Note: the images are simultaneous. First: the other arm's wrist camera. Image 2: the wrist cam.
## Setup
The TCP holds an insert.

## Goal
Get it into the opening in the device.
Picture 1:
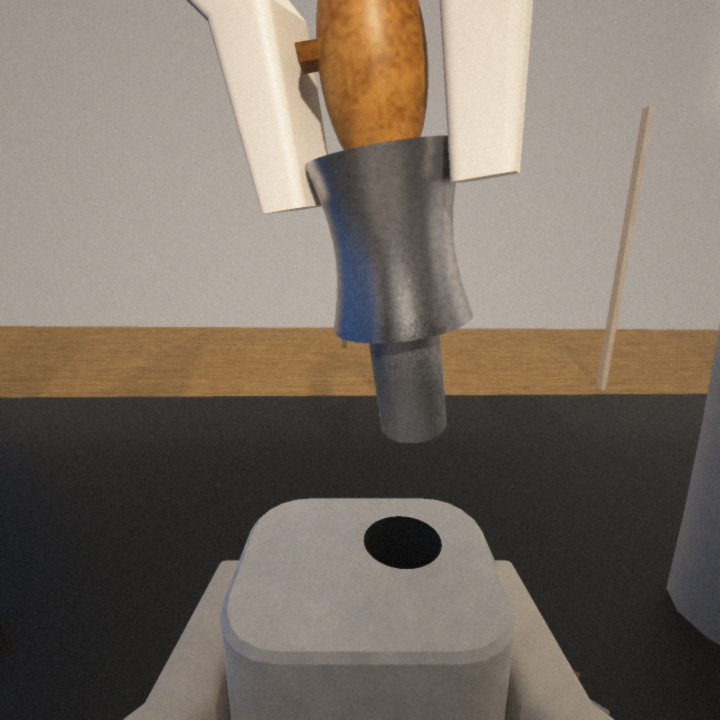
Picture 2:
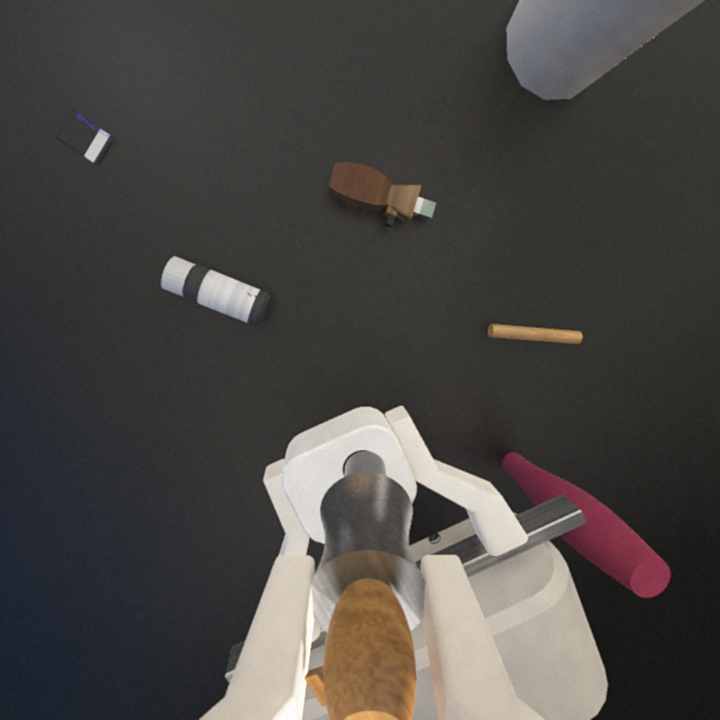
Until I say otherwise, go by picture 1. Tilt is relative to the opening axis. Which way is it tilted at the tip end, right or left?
right

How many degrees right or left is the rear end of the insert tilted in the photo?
8° left.

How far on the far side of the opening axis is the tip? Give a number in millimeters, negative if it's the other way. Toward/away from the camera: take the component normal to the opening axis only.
7.2

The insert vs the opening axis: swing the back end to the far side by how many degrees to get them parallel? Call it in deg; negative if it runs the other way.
6

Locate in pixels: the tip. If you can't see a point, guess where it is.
(413, 426)

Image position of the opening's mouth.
(402, 540)

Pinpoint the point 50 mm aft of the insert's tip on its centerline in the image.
(371, 52)

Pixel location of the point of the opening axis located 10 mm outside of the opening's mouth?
(404, 481)

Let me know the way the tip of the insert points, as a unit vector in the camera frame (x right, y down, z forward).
[0.14, 0.93, 0.34]

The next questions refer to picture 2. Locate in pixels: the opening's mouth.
(362, 468)

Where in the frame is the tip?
(365, 467)

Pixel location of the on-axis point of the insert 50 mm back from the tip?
(369, 666)

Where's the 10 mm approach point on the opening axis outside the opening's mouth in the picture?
(366, 484)

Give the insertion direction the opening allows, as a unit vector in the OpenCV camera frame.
[-0.10, -0.16, 0.98]

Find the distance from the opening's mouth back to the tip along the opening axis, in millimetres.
15.5 mm

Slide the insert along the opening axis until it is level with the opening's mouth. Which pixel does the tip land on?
(359, 445)

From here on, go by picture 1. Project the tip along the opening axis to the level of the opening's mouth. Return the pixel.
(410, 512)
